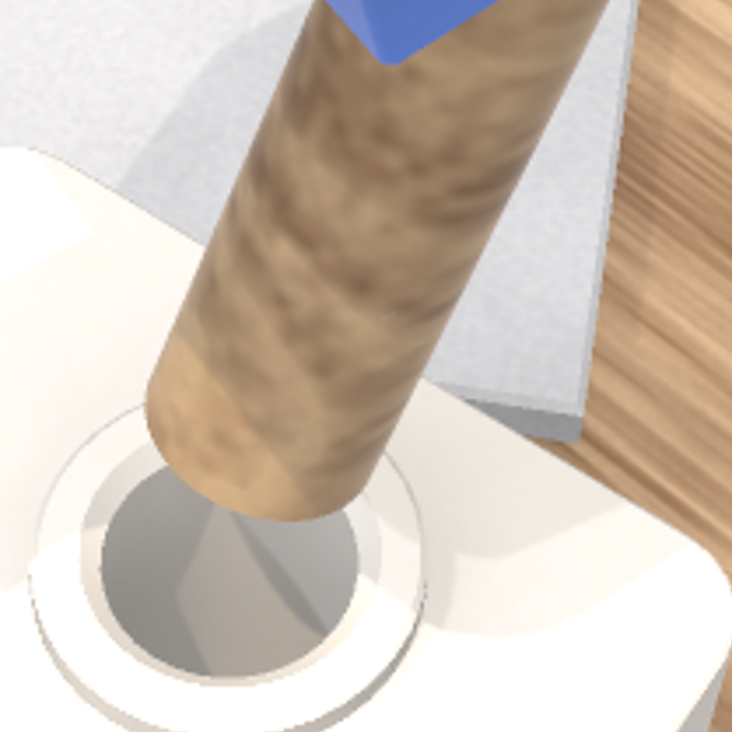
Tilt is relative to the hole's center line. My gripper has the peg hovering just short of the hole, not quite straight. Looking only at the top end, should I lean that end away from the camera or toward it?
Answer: Toward the camera.
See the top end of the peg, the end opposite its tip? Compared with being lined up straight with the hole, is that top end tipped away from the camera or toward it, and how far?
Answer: Away from the camera, 11.1 degrees.
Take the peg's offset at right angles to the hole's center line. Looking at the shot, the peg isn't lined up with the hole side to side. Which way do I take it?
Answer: Left
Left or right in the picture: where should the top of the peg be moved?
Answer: Left
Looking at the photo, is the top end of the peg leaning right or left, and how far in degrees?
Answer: Right, 15.1°
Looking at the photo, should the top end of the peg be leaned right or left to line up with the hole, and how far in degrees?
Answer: Left, 15.1°
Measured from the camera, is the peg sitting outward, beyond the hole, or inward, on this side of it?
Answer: Outward
